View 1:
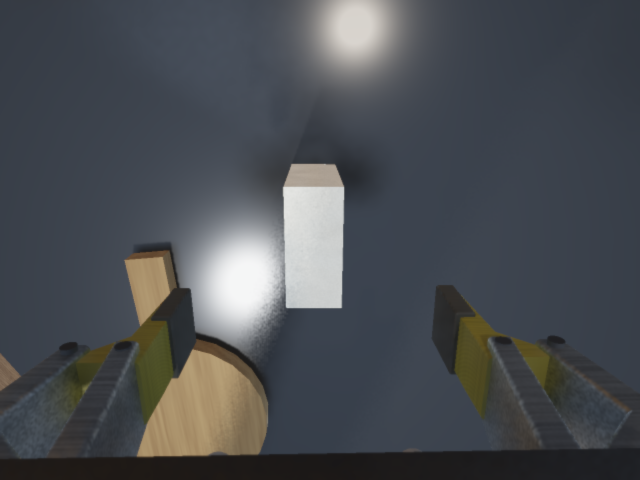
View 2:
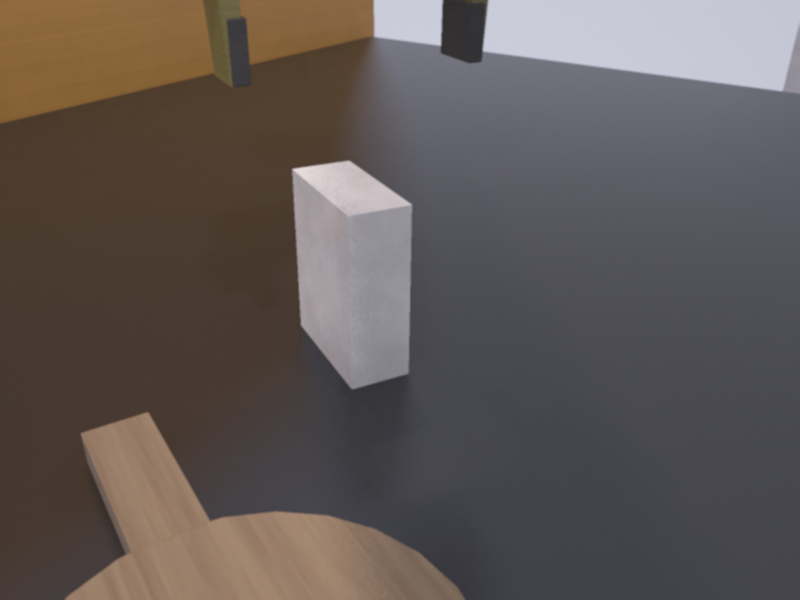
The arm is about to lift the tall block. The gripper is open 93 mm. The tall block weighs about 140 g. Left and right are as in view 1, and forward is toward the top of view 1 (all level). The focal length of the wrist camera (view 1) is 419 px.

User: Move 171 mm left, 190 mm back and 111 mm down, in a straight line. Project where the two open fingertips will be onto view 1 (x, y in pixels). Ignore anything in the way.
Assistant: (32, 471) and (154, 469)

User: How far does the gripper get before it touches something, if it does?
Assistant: All the way

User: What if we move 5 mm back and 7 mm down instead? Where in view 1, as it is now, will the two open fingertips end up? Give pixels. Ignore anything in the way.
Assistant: (199, 317) and (427, 314)

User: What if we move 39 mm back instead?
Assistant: (202, 399) and (425, 396)

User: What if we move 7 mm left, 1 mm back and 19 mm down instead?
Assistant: (190, 296) and (405, 294)

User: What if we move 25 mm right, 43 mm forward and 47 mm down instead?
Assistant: (266, 184) and (466, 182)

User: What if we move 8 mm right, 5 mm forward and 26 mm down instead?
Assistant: (226, 278) and (436, 276)

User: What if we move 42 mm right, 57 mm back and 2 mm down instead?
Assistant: (305, 429) and (518, 426)

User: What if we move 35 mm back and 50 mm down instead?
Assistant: (225, 330) and (401, 328)

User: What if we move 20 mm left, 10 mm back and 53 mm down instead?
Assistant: (185, 283) and (365, 281)
